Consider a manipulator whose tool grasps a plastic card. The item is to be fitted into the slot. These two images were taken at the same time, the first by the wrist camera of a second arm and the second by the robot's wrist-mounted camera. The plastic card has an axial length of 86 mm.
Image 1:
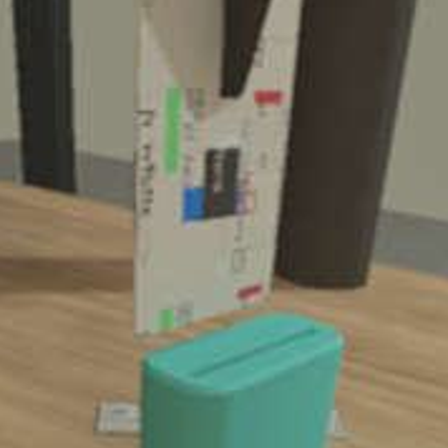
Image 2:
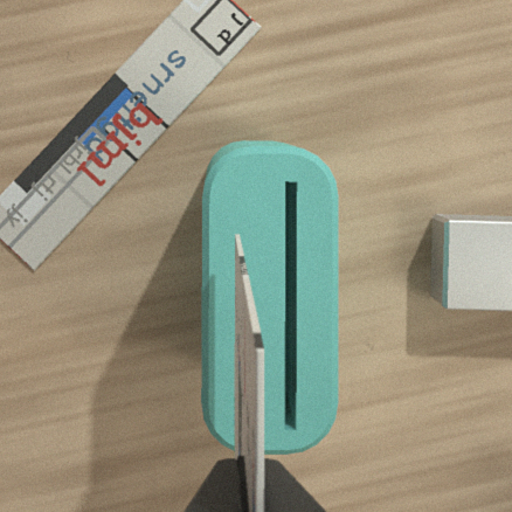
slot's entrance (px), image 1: (260, 350)
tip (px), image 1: (206, 317)
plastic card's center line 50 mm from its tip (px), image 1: (219, 125)
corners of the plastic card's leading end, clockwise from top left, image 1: (137, 337), (262, 300), (265, 301), (139, 339)
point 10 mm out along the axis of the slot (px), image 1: (263, 317)
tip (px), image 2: (236, 360)
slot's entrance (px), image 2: (290, 305)
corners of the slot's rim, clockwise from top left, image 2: (285, 181), (297, 181), (296, 430), (284, 430)
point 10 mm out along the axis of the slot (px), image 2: (295, 316)
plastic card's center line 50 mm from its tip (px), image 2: (245, 460)
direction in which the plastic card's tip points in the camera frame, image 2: [-0.01, 0.02, 1.00]
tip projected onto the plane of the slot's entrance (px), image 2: (235, 349)
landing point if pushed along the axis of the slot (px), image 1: (205, 345)
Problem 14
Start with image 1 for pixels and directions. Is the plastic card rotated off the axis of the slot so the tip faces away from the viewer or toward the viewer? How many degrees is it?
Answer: 0°
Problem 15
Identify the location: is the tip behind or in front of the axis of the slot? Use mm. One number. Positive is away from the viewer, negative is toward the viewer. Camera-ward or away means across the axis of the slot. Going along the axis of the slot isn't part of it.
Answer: 0
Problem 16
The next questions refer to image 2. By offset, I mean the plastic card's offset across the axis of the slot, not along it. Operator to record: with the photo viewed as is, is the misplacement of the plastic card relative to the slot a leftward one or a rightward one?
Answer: Leftward
